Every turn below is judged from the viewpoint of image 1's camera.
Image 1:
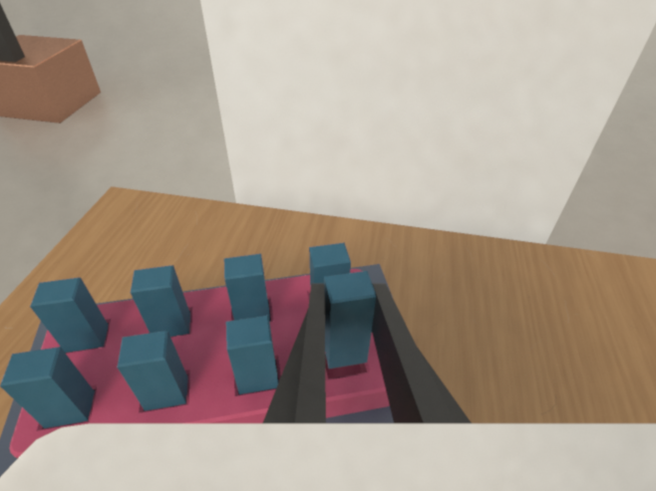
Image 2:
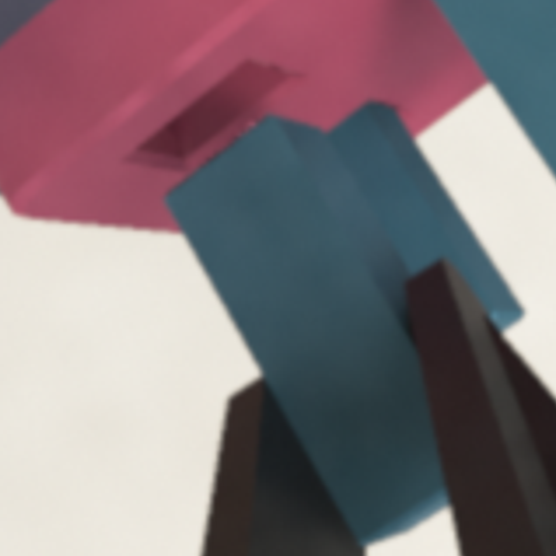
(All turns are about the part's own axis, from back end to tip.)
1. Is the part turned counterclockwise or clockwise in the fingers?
counterclockwise
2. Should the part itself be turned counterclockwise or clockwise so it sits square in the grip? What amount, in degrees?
clockwise, 10.7°
